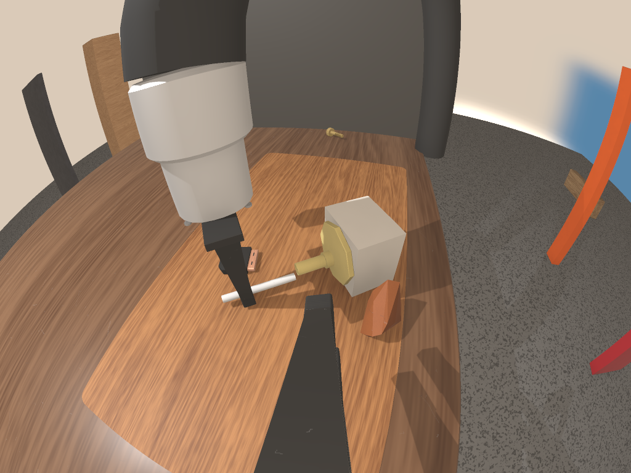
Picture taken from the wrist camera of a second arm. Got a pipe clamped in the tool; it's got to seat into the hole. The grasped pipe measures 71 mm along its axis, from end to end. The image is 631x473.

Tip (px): [294, 276]
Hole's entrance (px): [296, 269]
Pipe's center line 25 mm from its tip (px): [269, 284]
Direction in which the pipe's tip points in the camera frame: [0.92, -0.28, 0.28]
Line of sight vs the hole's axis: 80°
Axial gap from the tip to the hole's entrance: 2 mm
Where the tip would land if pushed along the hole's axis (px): [297, 275]
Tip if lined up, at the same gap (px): [293, 270]
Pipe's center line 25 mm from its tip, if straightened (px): [269, 284]

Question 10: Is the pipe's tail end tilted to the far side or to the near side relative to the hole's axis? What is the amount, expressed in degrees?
0°

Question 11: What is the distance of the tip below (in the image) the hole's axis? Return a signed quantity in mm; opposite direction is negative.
6

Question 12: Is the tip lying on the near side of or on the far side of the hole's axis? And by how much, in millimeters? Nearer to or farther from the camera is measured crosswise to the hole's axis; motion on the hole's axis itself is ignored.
Hard to tell from this view: probably between 3 mm to the far side and 25 mm to the far side. I'd look again from closer, or from another side.
